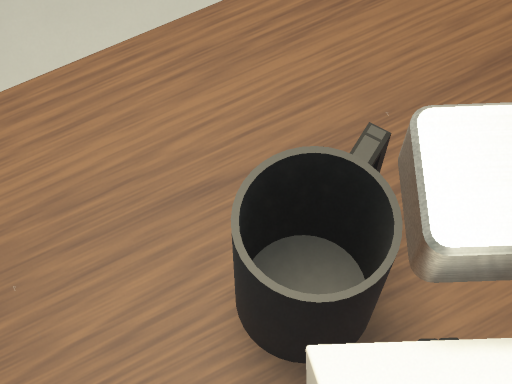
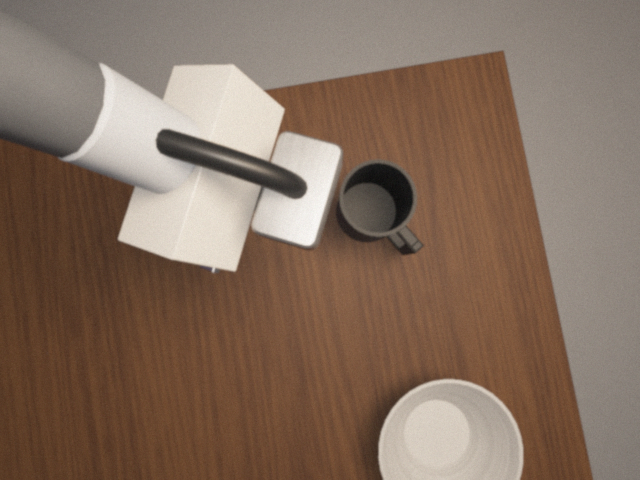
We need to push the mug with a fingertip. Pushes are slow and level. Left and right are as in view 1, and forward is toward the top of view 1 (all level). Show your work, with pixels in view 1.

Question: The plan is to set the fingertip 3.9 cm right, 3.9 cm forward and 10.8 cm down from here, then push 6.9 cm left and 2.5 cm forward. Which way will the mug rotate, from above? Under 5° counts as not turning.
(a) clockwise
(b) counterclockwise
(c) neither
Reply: Center of mass: [315, 256]
Path: [463, 332] to [329, 285]
Looking along the push, its line passes 0.1 cm right of the center of mass.
That leaves almost no lever to turn it.
Answer: c
